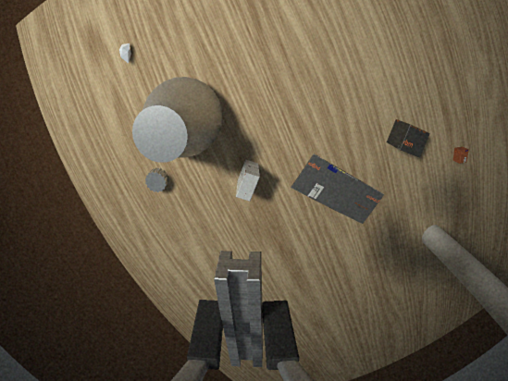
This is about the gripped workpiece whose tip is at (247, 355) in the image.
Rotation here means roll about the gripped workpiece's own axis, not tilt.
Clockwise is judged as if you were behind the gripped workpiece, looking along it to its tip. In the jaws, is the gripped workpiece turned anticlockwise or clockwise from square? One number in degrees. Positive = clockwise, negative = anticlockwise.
4
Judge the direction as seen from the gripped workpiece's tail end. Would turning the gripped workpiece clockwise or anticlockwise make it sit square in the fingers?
anticlockwise
